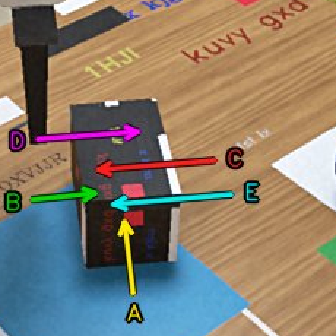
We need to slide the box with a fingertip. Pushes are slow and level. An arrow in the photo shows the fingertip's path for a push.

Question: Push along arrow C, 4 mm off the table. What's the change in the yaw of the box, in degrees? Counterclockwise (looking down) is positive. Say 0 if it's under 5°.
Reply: 38
